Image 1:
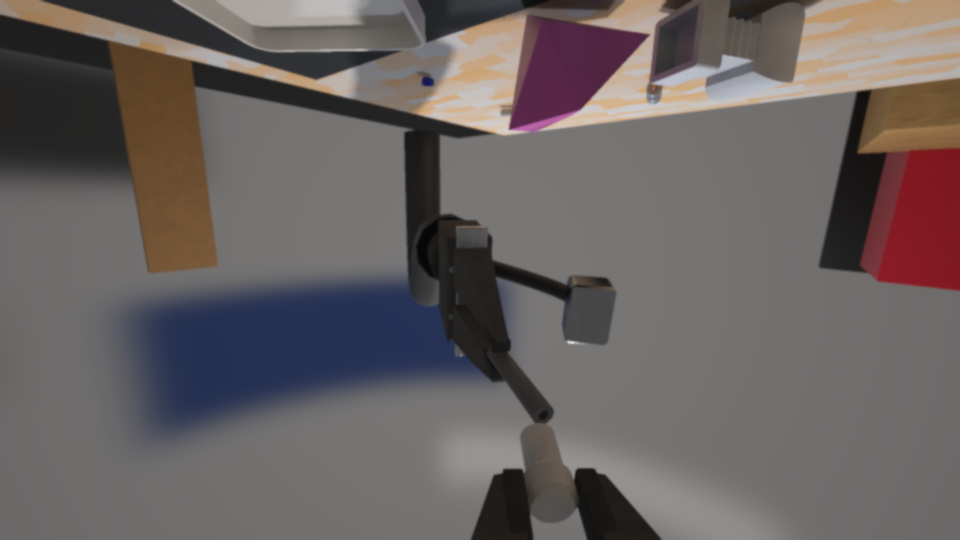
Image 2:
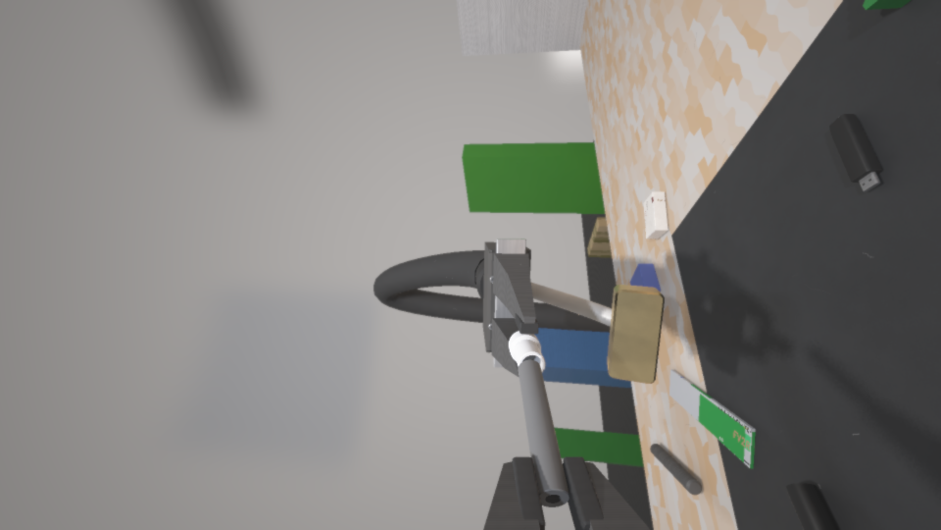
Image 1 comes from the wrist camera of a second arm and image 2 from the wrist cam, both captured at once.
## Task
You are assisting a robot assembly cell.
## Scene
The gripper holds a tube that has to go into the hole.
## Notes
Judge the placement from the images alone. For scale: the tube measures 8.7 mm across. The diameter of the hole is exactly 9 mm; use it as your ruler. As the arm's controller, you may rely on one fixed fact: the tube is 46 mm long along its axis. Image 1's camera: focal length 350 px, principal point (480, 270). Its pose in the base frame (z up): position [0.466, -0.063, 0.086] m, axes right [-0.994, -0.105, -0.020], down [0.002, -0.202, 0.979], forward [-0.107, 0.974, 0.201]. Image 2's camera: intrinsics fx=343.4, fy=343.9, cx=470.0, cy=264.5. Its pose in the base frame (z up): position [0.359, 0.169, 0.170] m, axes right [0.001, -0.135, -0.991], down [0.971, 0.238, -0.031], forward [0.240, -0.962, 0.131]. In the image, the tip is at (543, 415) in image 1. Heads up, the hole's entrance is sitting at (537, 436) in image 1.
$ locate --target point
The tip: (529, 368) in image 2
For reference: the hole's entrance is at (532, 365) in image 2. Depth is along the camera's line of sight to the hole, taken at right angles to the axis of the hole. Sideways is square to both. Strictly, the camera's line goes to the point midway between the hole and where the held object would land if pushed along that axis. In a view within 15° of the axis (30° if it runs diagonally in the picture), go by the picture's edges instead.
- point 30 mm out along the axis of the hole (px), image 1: (524, 378)
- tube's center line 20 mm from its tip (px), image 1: (519, 383)
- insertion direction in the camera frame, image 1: [0.02, 0.34, -0.94]
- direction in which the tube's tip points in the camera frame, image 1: [0.35, 0.31, -0.89]
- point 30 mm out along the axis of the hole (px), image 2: (548, 404)
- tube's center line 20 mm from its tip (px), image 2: (537, 413)
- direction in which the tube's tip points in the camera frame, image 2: [0.01, -0.48, 0.88]
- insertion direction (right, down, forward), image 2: [-0.01, -0.16, 0.99]
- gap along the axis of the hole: 13 mm
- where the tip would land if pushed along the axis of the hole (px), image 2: (523, 353)
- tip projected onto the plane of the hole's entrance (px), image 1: (551, 444)

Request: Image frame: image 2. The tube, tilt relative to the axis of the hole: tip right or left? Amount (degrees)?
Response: 8° right

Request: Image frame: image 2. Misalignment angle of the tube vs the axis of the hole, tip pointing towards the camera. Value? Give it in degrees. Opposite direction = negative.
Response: +17

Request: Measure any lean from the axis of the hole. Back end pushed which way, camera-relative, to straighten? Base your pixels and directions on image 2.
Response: Toward the camera.

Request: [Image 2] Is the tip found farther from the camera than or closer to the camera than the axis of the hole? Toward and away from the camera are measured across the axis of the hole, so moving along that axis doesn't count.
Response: closer

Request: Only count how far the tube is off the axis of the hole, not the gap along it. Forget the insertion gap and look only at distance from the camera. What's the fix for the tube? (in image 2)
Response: Move it away from the camera.

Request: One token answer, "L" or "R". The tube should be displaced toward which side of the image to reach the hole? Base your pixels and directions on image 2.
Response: R
